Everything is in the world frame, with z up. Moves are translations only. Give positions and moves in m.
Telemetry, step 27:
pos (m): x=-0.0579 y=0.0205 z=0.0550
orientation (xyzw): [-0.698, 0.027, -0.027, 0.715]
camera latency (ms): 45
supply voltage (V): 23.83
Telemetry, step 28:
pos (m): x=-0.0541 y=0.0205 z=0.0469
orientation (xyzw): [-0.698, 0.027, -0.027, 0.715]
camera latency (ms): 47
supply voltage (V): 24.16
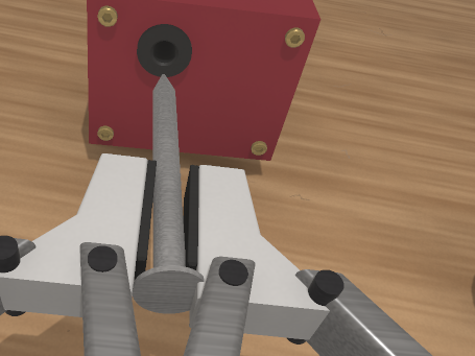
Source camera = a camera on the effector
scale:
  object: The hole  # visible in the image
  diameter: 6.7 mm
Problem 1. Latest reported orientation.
[-0.698, 0.027, -0.027, 0.715]
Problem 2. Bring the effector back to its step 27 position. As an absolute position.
x=-0.0579 y=0.0205 z=0.0550
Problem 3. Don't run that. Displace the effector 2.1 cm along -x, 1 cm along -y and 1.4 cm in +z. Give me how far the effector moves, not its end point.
x=-0.0210 y=-0.0100 z=0.0140
